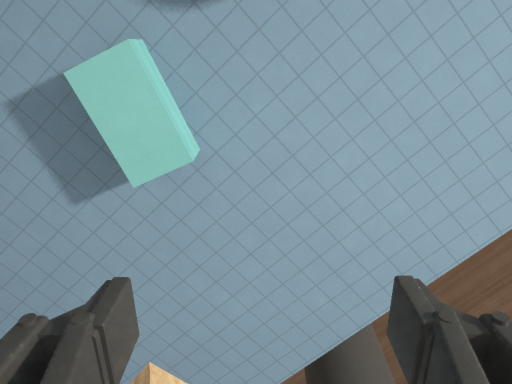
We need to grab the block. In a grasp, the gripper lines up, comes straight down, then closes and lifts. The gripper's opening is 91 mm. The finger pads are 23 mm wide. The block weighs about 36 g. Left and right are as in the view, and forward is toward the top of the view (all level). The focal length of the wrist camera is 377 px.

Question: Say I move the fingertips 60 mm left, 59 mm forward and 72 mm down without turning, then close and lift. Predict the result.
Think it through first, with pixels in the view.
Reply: Open fingertips: (42, 108) and (232, 106)
Their height above the table: 8 mm
Way in: clear.
The fingers overlap it by 13 mm from their tips.
Width at the pads: 41 mm
Once gripped, the pads press on it head-on.
Weight: about 36 g
Center of mass: (137, 114), 3 mm horizontally from the middle of where it's gripped
The pads can hold that.
Answer: It's held firmly, and lifts cleanly.

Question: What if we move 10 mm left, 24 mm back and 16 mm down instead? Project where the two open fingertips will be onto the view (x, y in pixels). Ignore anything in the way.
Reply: (130, 327) and (346, 327)

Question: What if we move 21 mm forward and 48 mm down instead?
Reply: (162, 202) and (361, 200)
